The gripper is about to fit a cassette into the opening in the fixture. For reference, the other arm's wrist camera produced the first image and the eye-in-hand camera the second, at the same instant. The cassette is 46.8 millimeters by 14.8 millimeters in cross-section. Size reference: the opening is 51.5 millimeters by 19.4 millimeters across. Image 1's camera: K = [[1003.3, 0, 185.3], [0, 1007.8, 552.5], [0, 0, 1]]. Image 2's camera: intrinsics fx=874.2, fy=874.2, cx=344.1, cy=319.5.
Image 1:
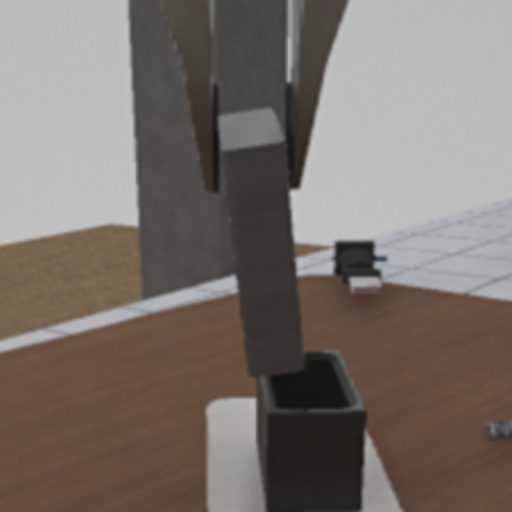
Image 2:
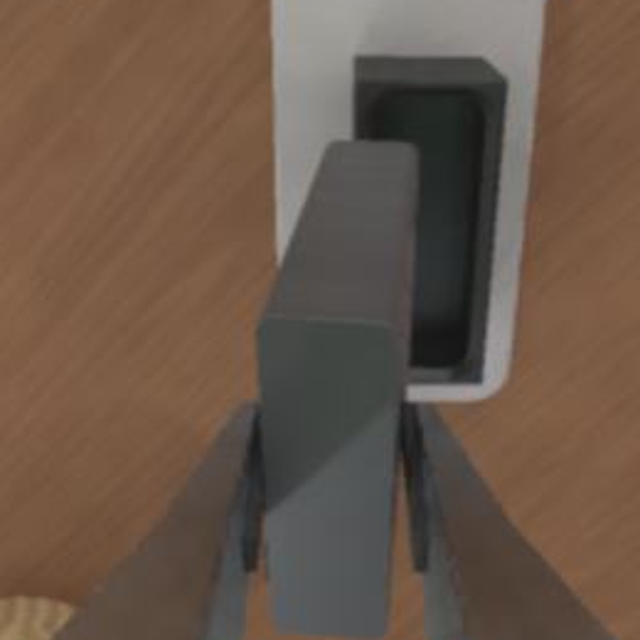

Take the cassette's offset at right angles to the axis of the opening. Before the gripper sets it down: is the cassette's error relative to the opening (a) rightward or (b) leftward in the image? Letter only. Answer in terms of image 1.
b
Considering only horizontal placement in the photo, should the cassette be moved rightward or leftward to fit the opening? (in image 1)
It should be moved rightward.
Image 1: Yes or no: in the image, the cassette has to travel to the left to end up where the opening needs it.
No
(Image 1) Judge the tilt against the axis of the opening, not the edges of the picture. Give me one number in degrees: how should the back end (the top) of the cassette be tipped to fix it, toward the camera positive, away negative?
-6.5°
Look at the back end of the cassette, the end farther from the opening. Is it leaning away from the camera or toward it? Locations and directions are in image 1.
Toward it
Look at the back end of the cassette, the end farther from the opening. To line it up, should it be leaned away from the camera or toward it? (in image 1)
Away
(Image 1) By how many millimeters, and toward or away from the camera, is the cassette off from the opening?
2.5 mm toward the camera.
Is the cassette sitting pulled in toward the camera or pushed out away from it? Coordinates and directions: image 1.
Pulled in toward the camera, 2.5 mm.
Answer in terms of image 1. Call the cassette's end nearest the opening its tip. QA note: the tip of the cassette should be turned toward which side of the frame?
Left
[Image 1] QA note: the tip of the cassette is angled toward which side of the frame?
Right
